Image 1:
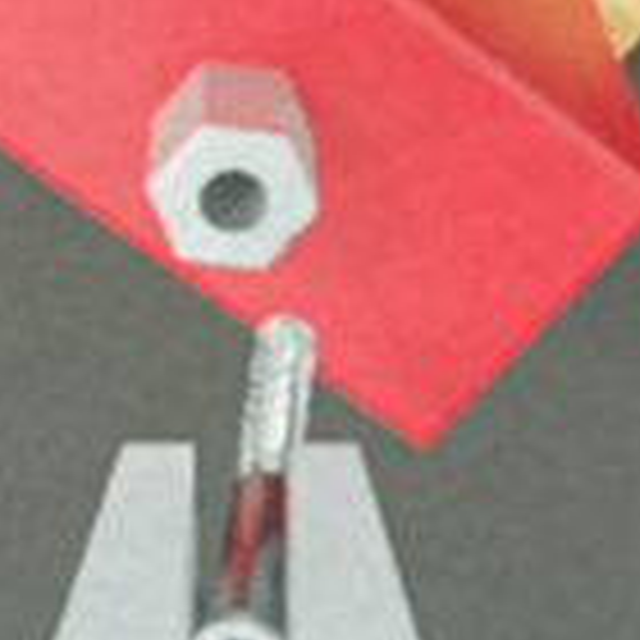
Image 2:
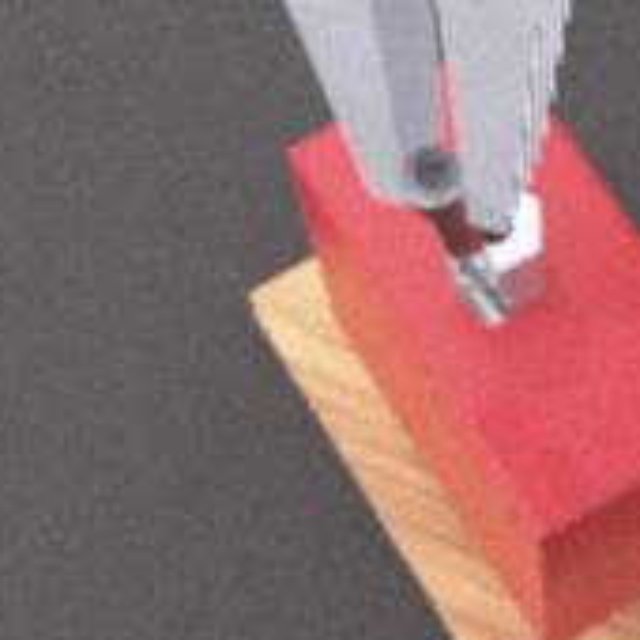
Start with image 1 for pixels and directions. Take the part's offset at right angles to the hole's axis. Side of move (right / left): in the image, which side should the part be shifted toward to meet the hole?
Left

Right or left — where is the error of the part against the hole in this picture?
Right

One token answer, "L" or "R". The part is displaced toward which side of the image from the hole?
R

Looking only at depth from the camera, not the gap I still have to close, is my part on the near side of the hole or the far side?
It's on the far side.

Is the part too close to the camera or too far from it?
Too far

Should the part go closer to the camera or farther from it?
Closer

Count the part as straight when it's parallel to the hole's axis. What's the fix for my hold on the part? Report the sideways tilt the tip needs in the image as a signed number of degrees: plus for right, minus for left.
-7°

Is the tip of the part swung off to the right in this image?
Yes.

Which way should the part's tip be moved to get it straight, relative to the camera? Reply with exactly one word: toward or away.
away
